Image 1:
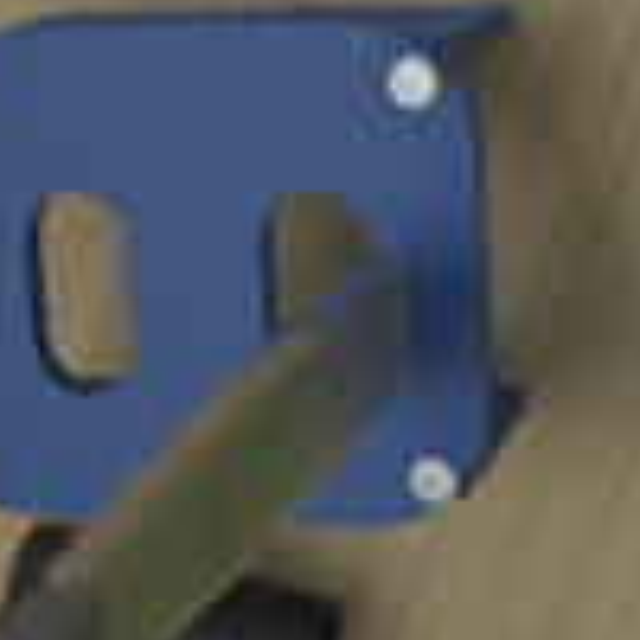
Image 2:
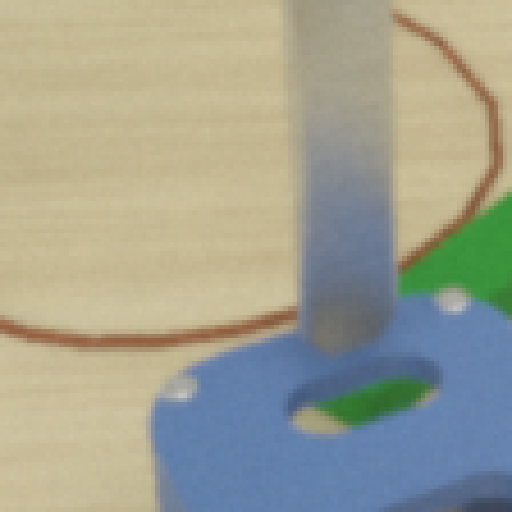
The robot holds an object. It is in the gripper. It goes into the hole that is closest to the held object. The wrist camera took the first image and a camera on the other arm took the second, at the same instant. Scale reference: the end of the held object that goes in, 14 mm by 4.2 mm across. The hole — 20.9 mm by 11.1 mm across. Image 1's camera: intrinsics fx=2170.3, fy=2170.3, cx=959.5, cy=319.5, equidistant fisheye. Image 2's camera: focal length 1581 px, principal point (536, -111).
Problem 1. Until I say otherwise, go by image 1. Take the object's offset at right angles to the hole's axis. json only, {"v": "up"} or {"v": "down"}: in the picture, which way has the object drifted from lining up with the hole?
{"v": "down"}
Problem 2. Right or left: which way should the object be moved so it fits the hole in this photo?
left
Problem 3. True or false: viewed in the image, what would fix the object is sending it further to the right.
False
